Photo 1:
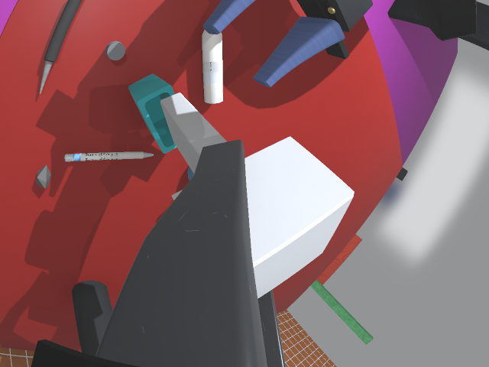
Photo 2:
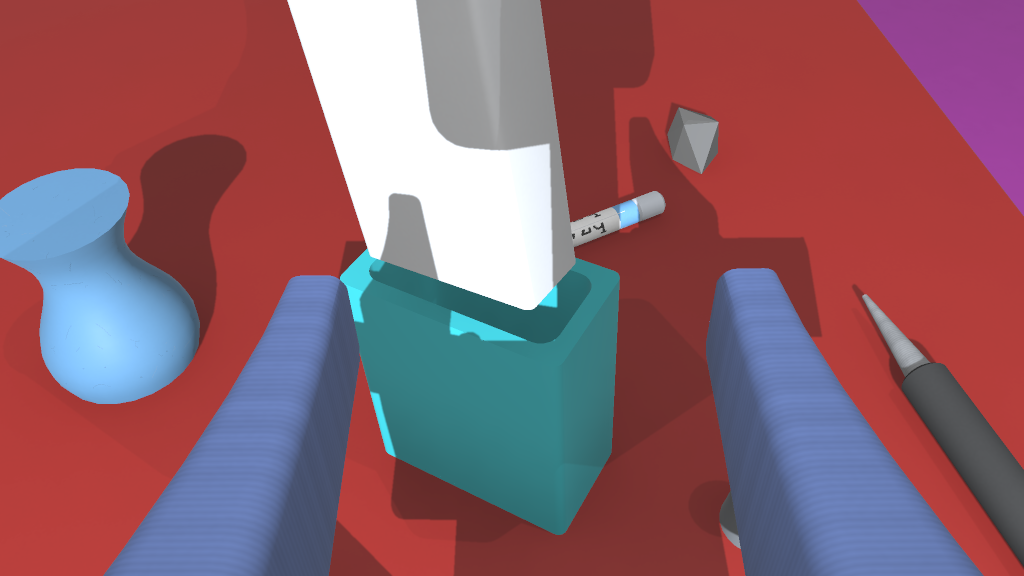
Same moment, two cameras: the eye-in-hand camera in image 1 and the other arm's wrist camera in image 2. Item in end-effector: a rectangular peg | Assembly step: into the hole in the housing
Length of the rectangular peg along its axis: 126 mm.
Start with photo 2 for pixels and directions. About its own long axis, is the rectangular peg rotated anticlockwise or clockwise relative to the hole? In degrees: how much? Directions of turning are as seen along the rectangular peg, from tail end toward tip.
clockwise, 4°
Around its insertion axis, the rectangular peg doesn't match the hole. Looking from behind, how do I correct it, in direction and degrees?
Counter-clockwise by 4°
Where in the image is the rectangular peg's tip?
[468, 257]
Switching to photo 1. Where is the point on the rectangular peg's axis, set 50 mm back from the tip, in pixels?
[205, 157]
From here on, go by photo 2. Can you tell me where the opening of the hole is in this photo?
[478, 277]
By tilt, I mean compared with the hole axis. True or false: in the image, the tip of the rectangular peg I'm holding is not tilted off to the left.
True
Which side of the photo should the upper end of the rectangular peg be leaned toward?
The right.
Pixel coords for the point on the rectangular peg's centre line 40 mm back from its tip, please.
[422, 60]
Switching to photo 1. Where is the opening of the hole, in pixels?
[166, 120]
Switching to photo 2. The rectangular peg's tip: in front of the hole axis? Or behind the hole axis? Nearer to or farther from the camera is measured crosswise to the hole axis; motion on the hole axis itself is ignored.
in front
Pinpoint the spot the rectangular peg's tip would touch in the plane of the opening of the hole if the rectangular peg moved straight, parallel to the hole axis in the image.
[474, 301]
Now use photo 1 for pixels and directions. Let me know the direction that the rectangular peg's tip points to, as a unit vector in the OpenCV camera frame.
[-0.54, -0.63, 0.56]
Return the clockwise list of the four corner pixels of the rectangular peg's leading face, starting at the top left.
[159, 100], [180, 91], [192, 134], [174, 143]
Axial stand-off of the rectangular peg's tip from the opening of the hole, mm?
12.0 mm
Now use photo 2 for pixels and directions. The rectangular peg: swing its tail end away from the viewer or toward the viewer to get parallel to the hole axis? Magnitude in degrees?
toward, 6°
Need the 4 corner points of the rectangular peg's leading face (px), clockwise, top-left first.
[366, 255], [416, 211], [578, 259], [531, 312]
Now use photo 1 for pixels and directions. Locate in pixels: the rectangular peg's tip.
[176, 118]
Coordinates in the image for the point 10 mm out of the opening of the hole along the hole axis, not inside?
[170, 125]
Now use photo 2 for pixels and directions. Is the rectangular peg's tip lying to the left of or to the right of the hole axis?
left
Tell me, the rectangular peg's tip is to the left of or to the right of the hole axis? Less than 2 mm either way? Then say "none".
none
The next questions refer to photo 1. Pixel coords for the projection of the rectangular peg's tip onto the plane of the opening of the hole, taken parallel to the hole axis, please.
[172, 114]
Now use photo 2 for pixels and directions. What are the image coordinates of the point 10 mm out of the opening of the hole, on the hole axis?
[474, 240]
